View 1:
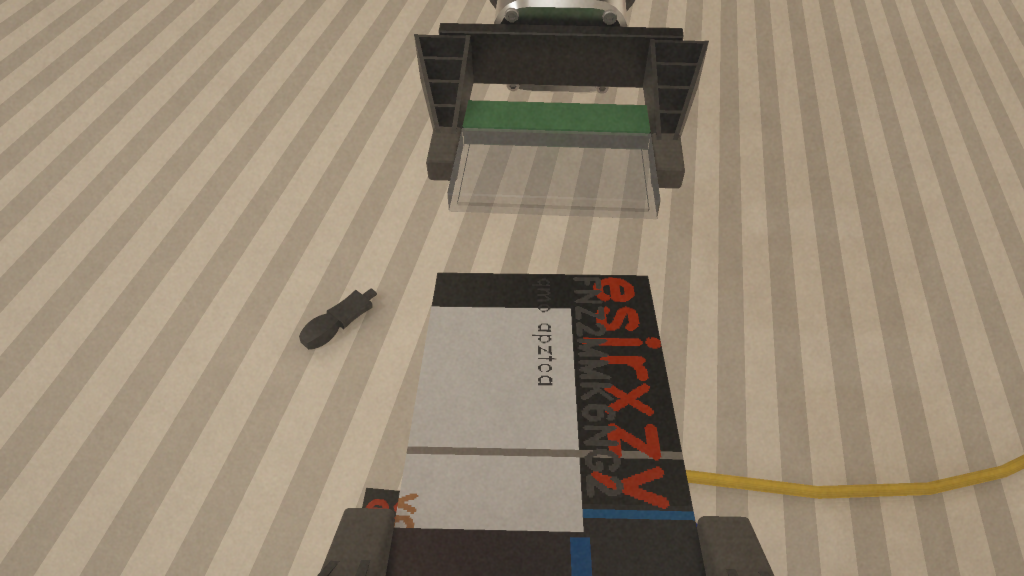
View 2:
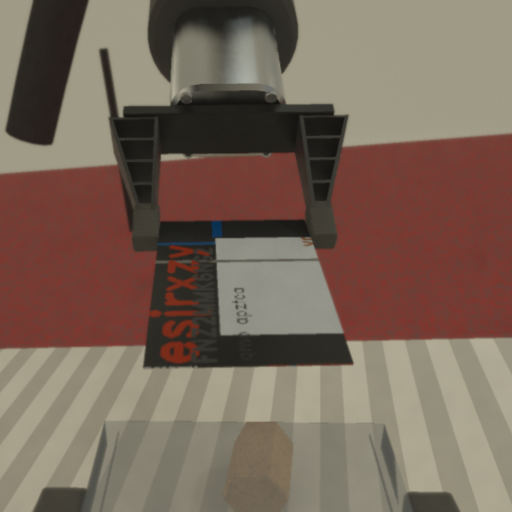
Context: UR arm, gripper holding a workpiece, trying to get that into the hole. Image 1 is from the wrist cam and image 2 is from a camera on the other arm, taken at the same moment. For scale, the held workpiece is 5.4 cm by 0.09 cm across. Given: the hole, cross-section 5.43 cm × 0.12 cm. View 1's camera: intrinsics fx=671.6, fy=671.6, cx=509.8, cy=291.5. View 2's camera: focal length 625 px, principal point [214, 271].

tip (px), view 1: [542, 274]
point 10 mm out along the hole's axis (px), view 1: [551, 229]
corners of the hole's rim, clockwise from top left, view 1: [461, 201], [645, 208], [644, 212], [461, 205]
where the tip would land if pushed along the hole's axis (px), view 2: [252, 438]
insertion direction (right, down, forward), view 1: [0.07, -0.70, 0.71]
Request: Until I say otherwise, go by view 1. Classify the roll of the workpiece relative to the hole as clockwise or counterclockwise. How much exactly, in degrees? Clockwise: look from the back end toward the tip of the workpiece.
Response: 0.0 degrees
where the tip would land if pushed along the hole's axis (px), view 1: [545, 211]
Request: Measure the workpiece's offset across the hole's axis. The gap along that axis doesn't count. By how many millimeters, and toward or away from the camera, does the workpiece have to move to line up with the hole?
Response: 1.6 mm toward the camera.
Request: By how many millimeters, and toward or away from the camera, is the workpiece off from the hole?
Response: 1.6 mm away from the camera.
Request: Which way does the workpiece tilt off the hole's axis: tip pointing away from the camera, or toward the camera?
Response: away
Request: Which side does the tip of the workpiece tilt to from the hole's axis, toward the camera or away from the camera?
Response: away
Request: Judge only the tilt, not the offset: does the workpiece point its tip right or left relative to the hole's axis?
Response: left
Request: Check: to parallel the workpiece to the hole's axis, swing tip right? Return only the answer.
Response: yes
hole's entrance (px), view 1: [552, 207]
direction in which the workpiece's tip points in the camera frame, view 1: [0.03, -0.66, 0.75]
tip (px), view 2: [248, 366]
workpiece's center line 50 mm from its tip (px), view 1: [543, 434]
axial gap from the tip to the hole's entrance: 26.6 mm
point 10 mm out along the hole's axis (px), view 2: [242, 403]
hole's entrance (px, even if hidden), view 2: [243, 432]
